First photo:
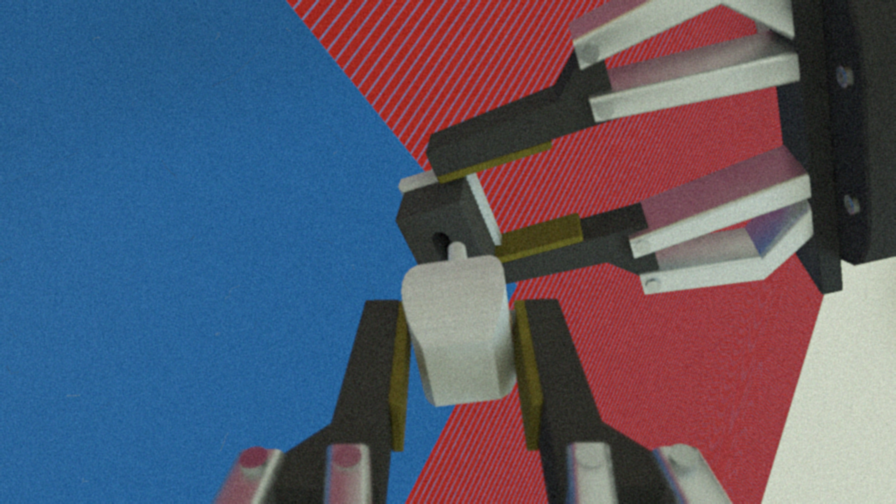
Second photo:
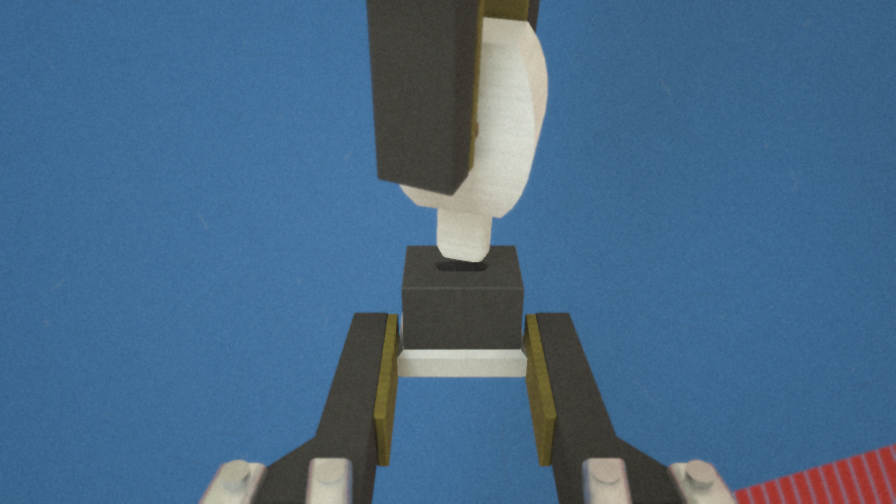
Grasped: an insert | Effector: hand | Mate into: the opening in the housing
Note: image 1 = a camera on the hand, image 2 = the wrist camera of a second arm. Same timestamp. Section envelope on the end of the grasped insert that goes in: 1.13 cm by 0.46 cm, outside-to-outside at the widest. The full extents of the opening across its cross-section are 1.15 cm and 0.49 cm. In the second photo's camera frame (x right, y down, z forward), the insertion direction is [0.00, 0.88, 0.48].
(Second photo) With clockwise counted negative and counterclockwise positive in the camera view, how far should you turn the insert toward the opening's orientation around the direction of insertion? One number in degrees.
+13°
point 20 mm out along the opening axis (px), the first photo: (436, 293)
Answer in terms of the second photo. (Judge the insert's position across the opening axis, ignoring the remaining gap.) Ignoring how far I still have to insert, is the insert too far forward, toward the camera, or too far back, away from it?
It's too far forward.
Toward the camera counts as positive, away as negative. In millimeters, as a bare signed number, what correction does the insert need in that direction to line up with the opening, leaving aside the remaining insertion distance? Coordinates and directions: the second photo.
-4.7
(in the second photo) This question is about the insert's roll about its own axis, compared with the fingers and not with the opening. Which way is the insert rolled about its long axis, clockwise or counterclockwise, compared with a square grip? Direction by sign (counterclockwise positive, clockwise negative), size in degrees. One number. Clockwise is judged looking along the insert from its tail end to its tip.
9
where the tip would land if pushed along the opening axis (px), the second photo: (462, 275)
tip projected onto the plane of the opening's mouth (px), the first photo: (460, 245)
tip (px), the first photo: (458, 256)
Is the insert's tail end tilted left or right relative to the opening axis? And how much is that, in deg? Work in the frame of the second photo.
2° right
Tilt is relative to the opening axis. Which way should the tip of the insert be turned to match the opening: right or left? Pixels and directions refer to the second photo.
Right
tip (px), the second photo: (462, 255)
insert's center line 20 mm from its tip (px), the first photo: (460, 298)
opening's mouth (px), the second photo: (462, 265)
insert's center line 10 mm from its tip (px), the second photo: (464, 215)
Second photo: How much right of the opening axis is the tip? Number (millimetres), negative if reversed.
0.1
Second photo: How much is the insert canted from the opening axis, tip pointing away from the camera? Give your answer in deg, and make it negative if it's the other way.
7
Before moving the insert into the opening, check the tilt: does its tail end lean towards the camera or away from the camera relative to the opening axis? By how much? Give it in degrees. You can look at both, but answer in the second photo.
7° towards
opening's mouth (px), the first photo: (444, 249)
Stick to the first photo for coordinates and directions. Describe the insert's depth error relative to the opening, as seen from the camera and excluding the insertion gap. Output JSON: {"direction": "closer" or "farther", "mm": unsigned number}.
{"direction": "closer", "mm": 2.2}
